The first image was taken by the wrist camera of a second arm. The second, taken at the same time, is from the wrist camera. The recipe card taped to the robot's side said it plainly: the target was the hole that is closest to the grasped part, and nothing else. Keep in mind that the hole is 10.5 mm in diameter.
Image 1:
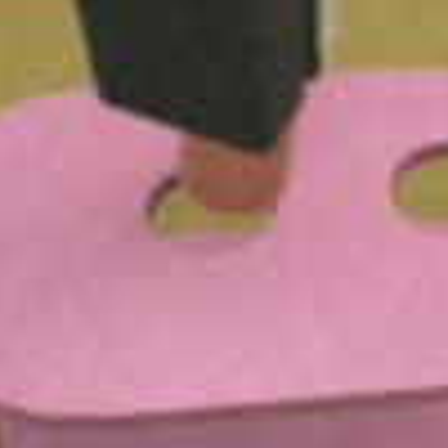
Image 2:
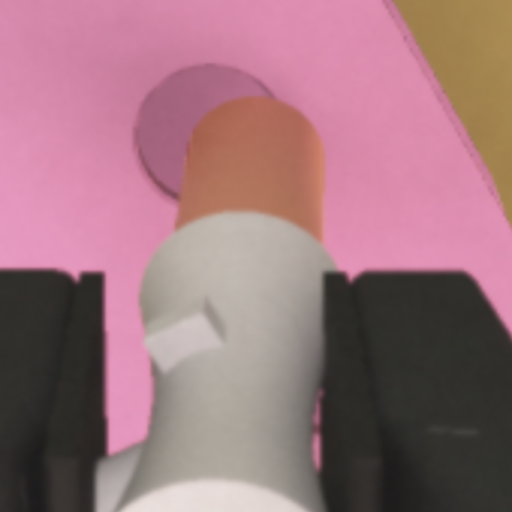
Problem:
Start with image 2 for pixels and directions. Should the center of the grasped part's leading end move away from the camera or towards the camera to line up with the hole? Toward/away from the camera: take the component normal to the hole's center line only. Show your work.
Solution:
Image 2: tip at (255, 156), hole at (210, 140)
Image 1: tip at (233, 171), hole at (210, 206)
Let g be the gap along the axis, d the offset away from image 2's camera, and s the offset to the right in image 2
s ≈ 3.2 mm
In image 2 it looks 1.1 mm out along the axis: 0.28 g + 0.96 d - 0.04 s = 1.1
In image 1 it looks 2.8 mm out along the axis: 0.68 g - 0.35 d + 0.64 s = 2.8
Solving: g = 1.5 mm, d = 0.8 mm
So: towards
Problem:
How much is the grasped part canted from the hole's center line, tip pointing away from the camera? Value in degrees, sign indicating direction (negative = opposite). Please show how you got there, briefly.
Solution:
If it were straight, the grasped part would be seen about 17° from end-on
It's seen about 27° from end-on
Its rear end leans 27 - 17 = 10° away from the camera, so its tip points towards the camera
So: -10
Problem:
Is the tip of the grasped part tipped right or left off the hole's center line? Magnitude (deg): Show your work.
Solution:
Tip at (255, 156)
30 mm back along its center line: (234, 390)
If it were straight, that would be at (266, 308)
The difference has a component of 33.7 px left
At about 17.69 px/mm, that's 33.7 / 17.69 = 1.9 mm
Its rear end leans asin(1.9 / 30) = 4° that way, so its tip points right
So: 4° right
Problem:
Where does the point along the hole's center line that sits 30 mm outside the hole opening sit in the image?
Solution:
(209, 287)
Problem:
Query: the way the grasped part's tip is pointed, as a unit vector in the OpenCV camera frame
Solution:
[0.04, -0.49, 0.87]
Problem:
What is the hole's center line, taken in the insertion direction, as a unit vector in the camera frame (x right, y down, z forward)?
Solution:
[-0.02, -0.33, 0.94]
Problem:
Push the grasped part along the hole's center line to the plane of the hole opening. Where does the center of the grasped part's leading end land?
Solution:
(255, 150)
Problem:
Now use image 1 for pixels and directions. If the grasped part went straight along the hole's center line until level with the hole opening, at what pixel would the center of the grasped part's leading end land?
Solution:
(234, 183)
